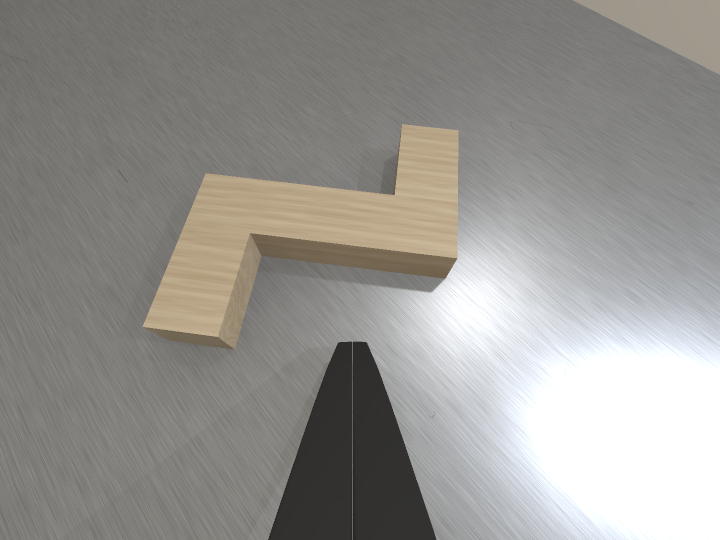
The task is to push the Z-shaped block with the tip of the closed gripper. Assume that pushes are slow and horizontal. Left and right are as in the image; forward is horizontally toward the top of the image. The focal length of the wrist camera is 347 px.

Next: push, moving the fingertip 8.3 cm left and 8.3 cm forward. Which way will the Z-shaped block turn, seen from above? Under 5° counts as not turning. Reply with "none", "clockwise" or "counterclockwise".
clockwise

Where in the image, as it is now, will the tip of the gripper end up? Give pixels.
[190, 184]
